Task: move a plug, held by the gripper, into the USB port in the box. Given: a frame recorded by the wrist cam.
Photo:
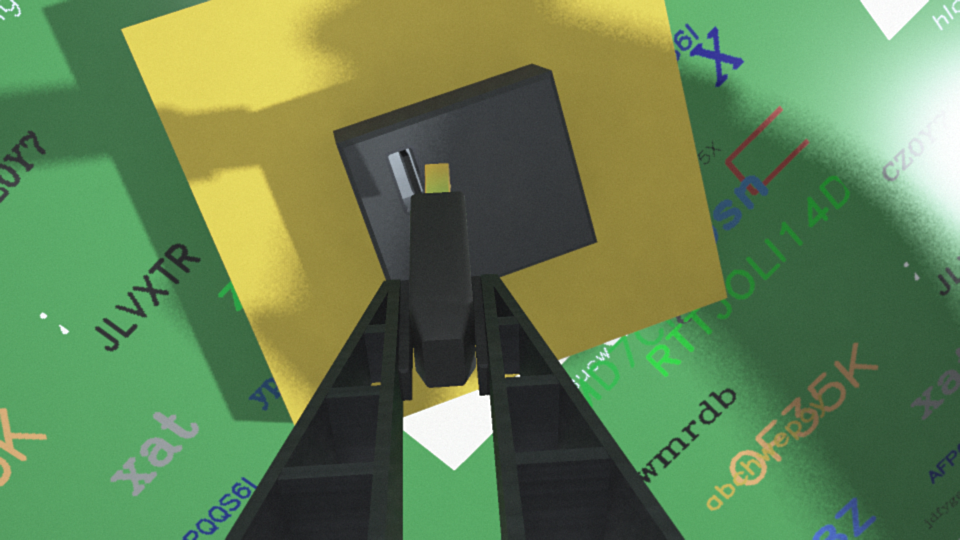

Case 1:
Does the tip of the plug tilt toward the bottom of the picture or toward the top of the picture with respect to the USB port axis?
Up
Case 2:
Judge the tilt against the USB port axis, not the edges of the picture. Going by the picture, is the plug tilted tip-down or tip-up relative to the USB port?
tip-up
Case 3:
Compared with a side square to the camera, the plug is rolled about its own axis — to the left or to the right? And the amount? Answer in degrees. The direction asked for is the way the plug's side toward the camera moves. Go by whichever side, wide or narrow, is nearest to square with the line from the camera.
Left, 2 deg
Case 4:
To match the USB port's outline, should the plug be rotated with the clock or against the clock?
against
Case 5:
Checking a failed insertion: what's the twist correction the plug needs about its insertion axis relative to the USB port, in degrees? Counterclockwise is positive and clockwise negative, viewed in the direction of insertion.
13°
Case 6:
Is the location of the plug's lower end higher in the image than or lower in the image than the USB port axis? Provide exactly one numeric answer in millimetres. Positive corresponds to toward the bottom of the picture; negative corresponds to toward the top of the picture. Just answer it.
-0.4
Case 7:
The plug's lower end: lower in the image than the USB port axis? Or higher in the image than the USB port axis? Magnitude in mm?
Higher, 0.4 mm
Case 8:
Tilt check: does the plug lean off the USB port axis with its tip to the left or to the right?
Right
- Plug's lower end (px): [438, 190]
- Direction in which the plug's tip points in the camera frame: [-0.06, -0.60, 0.80]
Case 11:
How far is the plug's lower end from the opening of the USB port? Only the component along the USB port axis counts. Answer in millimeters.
Can't tell exactly when looking along the axis: probably 0 to 16 mm. A side view would settle it.
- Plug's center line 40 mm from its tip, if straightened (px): [479, 251]
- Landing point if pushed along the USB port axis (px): [429, 177]
